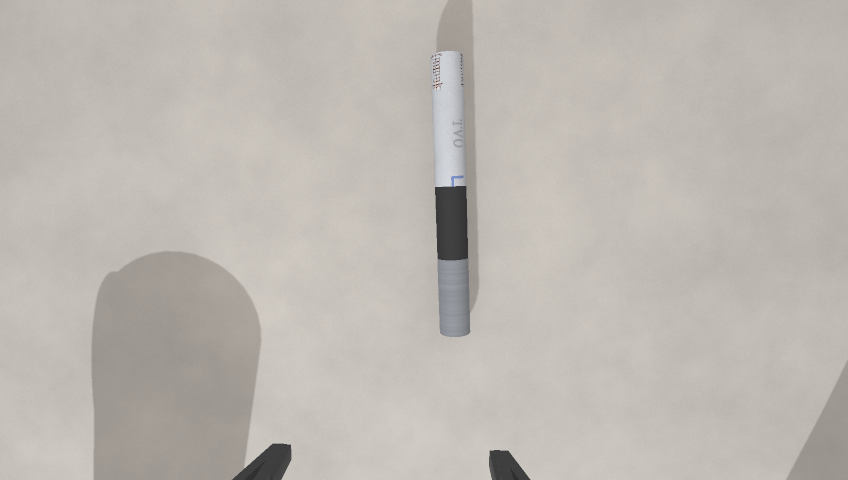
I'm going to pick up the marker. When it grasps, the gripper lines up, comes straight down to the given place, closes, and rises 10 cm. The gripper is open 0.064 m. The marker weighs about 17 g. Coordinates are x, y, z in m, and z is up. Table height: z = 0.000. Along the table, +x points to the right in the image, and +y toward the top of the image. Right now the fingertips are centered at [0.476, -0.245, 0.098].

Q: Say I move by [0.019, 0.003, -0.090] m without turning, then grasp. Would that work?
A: No.

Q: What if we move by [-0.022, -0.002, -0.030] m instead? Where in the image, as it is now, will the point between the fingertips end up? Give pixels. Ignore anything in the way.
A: [342, 410]

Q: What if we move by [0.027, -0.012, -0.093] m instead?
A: [455, 367]
